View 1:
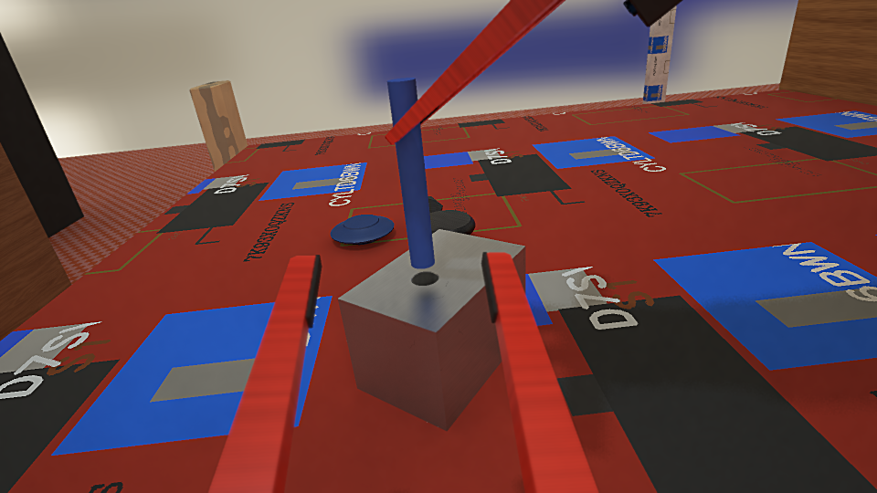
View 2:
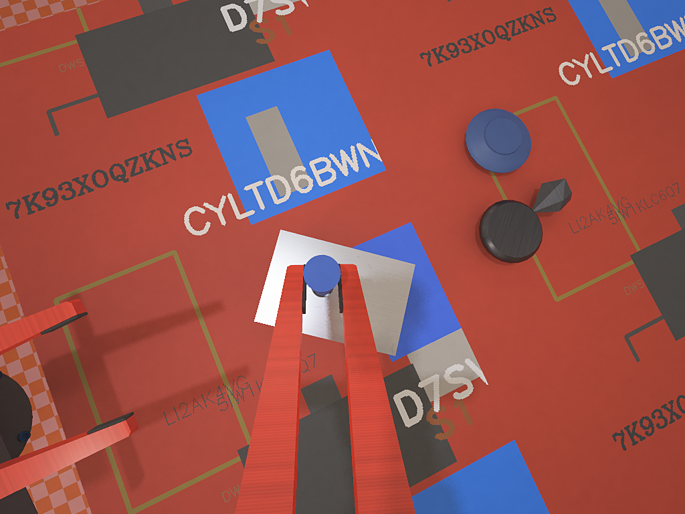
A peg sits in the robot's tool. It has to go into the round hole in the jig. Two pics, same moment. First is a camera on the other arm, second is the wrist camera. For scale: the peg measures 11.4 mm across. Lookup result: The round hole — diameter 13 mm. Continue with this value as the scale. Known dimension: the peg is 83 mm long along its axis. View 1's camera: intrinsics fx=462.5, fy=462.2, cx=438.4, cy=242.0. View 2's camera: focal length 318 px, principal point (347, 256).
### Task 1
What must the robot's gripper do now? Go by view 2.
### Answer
It's lined up and straight, so slide it straight in.
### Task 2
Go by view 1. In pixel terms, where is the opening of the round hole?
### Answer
(425, 278)
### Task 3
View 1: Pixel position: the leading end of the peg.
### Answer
(423, 263)
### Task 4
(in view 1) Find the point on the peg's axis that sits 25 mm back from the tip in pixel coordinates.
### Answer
(417, 214)
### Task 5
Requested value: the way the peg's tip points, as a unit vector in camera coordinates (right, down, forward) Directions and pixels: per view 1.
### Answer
[0.09, 0.90, 0.43]
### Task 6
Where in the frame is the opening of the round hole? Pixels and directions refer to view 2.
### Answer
(322, 285)
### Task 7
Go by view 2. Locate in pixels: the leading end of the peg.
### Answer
(322, 285)
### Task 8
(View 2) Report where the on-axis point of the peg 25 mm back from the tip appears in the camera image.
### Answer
(322, 283)
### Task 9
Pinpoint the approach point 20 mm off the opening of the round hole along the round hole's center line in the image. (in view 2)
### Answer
(322, 284)
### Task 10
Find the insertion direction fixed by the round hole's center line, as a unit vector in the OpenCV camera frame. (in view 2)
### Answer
[-0.08, 0.13, 0.99]
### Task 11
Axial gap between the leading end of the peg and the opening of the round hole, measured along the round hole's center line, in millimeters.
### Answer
8.5 mm
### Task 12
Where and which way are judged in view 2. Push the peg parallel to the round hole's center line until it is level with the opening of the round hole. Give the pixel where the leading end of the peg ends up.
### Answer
(322, 285)
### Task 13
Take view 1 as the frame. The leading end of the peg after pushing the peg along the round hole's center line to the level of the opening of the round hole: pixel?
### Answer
(424, 278)
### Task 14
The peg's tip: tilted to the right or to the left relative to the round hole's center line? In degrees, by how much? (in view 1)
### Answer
0.0 degrees
